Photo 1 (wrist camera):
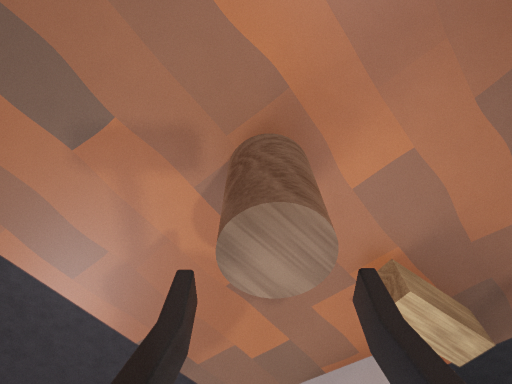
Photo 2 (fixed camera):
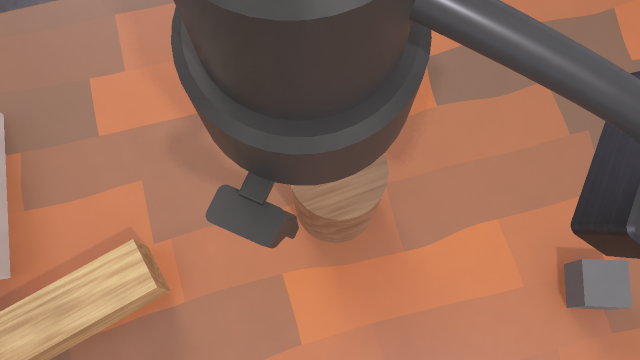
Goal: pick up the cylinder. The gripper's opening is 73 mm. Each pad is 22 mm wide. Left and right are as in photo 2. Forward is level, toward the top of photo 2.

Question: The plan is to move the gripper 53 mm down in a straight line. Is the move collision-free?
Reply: Yes
